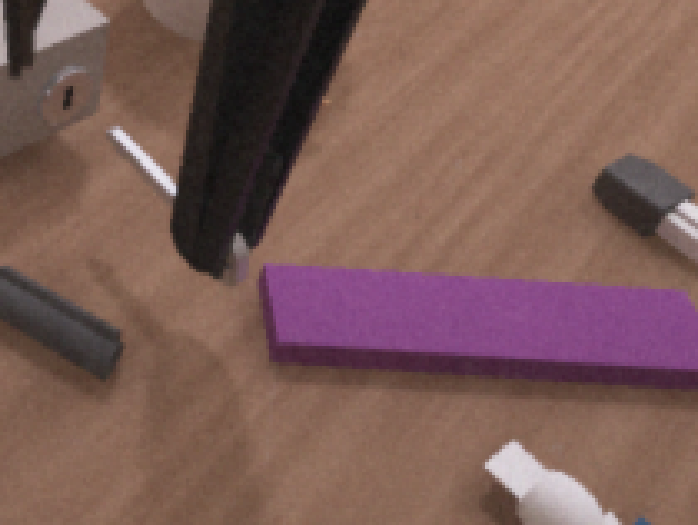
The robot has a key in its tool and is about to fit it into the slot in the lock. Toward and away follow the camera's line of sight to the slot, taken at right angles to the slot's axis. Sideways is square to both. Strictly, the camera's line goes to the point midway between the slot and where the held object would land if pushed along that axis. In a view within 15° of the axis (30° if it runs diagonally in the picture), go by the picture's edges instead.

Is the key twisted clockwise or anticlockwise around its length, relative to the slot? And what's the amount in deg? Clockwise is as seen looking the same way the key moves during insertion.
Unclear from this view: probably between 5 degrees clockwise and 45 degrees anticlockwise. I'd look again from closer, or from another side.
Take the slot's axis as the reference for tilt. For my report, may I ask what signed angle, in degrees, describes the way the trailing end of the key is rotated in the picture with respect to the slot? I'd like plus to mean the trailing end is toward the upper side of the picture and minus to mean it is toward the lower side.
-3°
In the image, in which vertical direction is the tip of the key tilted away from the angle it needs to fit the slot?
Up
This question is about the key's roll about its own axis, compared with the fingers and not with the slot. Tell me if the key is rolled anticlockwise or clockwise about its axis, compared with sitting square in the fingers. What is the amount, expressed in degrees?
Can't tell exactly from this view: probably between 3 degrees clockwise and 47 degrees anticlockwise. I'd look again from closer, or from another side.
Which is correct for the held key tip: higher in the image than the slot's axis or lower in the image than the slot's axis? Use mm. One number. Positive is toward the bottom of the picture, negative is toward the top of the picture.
-0.9
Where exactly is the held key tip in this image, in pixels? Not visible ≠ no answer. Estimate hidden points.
(109, 132)
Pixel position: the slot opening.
(68, 98)
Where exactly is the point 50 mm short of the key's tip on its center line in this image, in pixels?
(235, 263)
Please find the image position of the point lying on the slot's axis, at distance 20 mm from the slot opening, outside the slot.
(113, 140)
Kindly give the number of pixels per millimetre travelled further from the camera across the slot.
2.0
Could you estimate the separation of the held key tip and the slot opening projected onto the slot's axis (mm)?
18.5 mm
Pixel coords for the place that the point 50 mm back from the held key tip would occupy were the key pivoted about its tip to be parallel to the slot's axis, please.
(242, 256)
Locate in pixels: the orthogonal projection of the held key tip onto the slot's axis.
(109, 136)
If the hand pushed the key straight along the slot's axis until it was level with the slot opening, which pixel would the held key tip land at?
(67, 93)
